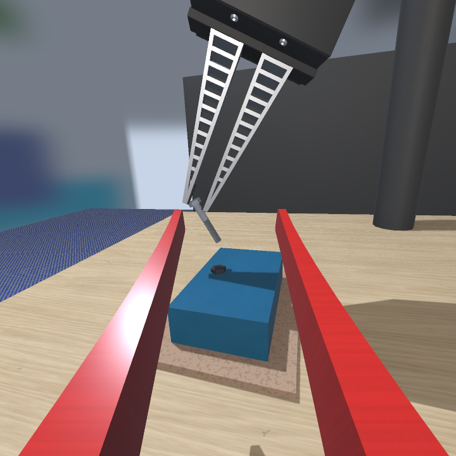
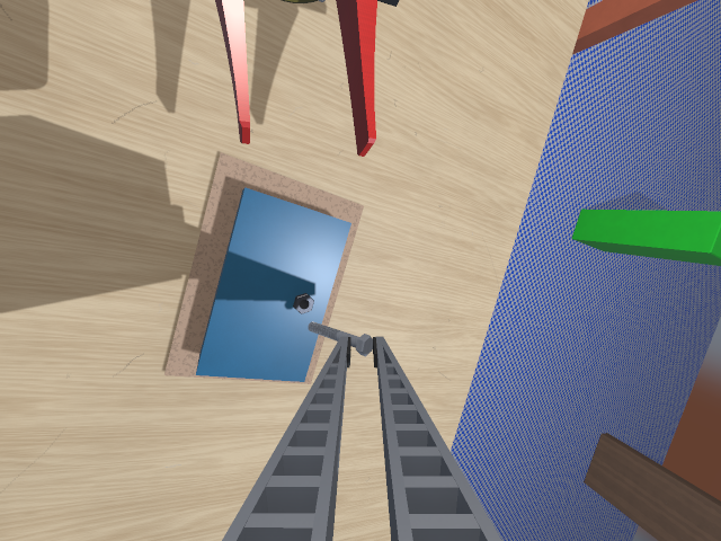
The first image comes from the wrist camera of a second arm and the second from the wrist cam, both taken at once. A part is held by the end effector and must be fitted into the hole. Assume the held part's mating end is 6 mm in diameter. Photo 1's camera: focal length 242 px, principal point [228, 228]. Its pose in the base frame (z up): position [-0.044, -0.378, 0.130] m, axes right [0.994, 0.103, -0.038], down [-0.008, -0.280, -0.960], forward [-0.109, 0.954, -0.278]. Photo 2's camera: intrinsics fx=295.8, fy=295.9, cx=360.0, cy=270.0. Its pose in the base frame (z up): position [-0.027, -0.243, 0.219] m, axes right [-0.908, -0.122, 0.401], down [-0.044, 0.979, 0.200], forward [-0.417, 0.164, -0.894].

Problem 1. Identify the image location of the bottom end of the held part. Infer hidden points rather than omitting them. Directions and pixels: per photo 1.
[218, 241]
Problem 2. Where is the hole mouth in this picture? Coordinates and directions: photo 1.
[218, 267]
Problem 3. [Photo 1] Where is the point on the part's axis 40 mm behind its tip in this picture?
[194, 202]
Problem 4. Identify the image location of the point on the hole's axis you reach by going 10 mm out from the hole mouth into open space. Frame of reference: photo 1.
[217, 256]
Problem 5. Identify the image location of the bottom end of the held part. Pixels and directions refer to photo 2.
[311, 326]
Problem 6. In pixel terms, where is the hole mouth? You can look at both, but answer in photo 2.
[304, 304]
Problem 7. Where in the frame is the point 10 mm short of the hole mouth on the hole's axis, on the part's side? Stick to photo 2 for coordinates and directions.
[308, 309]
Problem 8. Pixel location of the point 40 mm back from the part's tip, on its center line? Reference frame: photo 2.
[365, 345]
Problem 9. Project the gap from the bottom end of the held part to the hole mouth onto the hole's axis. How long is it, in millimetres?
22 mm
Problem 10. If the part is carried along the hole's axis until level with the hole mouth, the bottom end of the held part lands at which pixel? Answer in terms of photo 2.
[302, 313]
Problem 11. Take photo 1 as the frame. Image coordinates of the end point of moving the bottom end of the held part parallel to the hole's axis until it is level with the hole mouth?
[219, 264]
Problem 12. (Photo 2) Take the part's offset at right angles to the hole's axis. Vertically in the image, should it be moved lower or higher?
Higher
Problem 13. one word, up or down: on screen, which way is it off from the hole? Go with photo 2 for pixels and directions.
down
